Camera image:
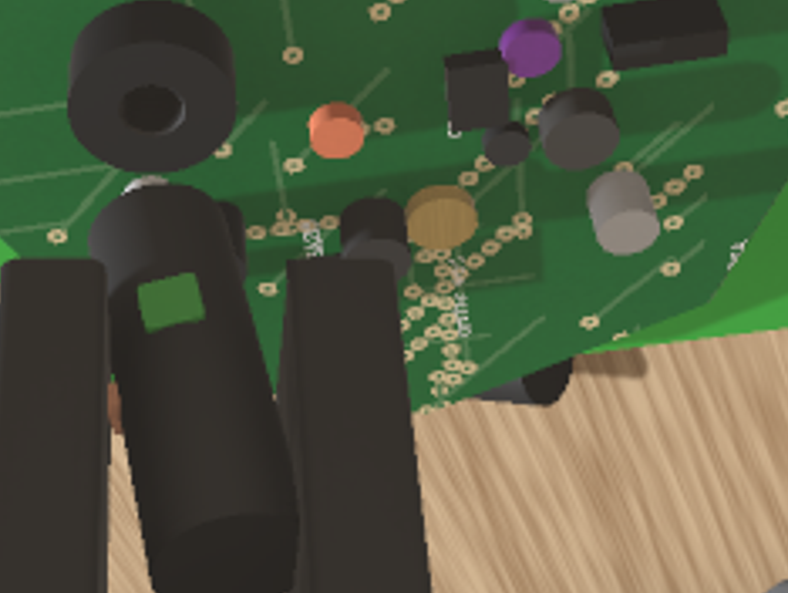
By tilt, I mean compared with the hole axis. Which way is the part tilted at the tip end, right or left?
Left
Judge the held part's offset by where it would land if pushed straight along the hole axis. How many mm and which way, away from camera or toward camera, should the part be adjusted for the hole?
5.2 mm toward the camera.
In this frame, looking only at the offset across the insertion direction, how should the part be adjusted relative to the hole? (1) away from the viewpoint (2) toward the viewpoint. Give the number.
2
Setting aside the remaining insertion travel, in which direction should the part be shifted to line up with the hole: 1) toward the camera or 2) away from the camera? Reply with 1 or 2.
1
